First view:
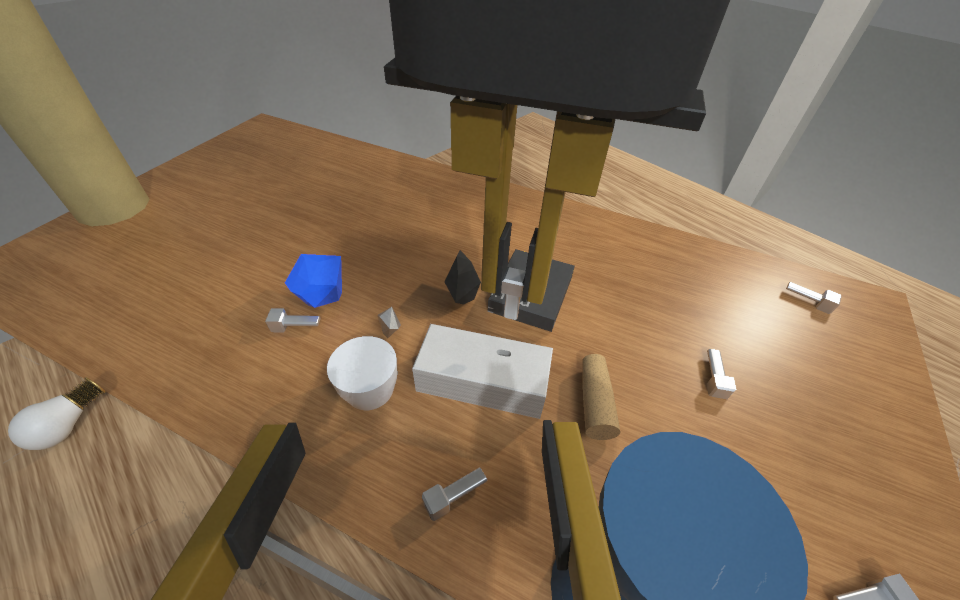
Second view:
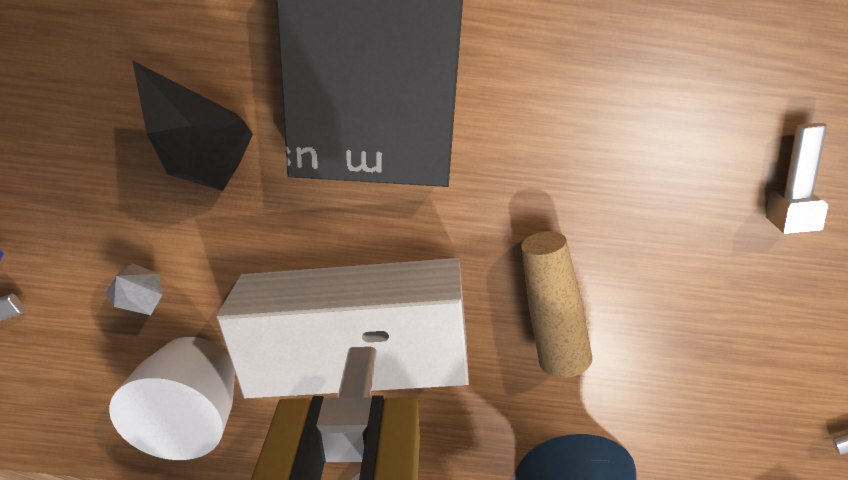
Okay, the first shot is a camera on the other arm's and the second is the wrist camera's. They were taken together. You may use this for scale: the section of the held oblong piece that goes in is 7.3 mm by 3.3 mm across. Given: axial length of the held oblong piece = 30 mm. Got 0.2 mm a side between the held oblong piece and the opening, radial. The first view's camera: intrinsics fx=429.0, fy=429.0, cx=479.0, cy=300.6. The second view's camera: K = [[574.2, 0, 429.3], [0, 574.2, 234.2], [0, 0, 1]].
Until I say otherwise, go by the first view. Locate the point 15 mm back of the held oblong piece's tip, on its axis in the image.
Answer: (513, 296)

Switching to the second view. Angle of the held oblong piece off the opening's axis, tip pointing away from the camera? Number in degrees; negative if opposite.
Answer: 0

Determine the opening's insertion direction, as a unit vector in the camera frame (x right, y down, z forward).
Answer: [0.02, -0.47, 0.88]

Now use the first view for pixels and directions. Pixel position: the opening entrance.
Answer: (503, 353)

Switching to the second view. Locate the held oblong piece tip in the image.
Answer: (362, 351)

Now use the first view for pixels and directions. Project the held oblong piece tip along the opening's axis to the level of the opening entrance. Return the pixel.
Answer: (507, 338)

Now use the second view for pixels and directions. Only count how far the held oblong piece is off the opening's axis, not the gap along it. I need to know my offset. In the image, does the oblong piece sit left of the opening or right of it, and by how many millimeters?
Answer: Left of it, 3 mm

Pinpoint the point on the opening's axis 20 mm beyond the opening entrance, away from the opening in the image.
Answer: (366, 386)

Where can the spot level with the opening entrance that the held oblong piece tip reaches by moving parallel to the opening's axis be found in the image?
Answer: (371, 307)

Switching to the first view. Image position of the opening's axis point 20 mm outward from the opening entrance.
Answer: (506, 329)

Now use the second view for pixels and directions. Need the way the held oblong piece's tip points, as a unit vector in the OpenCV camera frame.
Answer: [0.02, -0.47, 0.88]

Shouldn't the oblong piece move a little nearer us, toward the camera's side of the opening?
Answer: No

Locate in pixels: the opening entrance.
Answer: (375, 336)

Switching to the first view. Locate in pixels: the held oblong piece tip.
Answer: (510, 316)

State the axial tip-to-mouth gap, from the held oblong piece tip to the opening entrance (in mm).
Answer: 18

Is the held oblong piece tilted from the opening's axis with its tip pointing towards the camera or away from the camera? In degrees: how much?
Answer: 0°
